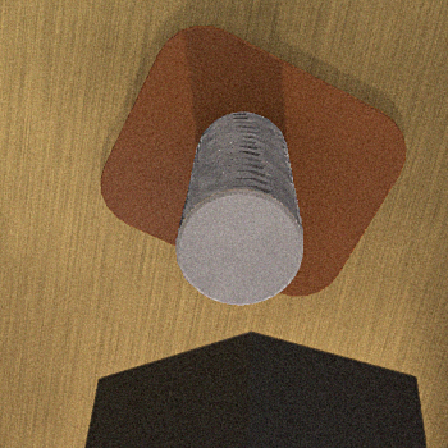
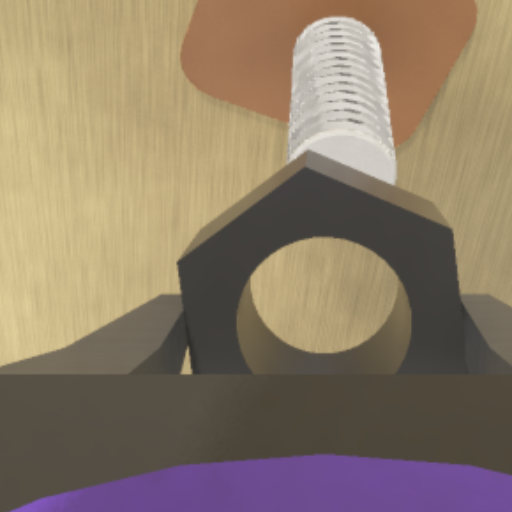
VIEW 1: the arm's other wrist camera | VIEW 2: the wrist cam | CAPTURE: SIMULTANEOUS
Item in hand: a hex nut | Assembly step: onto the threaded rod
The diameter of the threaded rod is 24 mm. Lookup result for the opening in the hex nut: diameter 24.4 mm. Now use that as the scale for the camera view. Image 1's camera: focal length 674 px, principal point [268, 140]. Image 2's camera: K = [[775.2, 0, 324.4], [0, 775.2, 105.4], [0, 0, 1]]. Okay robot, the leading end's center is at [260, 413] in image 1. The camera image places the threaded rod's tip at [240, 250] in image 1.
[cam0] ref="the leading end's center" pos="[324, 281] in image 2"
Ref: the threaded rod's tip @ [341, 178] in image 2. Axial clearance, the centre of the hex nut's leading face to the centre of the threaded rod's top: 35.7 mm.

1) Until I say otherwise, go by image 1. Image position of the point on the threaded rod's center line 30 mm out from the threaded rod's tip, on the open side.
[237, 349]

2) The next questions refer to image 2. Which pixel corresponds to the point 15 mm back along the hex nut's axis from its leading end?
[324, 311]

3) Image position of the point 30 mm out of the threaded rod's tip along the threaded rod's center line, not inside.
[344, 281]

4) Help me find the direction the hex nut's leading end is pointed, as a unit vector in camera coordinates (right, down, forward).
[0.00, -0.06, 1.00]

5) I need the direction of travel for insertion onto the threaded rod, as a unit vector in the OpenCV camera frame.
[0.00, -0.53, 0.85]

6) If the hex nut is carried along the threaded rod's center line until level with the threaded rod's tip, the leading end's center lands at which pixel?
[324, 155]

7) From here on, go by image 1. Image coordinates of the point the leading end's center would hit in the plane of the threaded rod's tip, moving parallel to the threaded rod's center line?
[257, 280]

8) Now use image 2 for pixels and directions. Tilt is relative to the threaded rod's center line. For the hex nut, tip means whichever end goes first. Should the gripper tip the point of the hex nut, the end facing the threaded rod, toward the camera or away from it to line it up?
Toward the camera

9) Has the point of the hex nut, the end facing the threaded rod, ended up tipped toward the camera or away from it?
Away from it

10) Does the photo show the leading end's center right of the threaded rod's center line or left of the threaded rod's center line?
Left

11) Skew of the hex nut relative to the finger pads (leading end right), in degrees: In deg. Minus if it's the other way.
0

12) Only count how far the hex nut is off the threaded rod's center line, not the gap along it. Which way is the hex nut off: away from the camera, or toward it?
toward

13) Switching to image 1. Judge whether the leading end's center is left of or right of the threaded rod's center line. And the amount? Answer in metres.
0.0031 m right

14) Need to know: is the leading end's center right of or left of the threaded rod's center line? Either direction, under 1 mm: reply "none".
Right

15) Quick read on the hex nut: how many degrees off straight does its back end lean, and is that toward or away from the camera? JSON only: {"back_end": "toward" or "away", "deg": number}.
{"back_end": "away", "deg": 28}

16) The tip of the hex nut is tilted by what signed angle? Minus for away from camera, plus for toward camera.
+28°
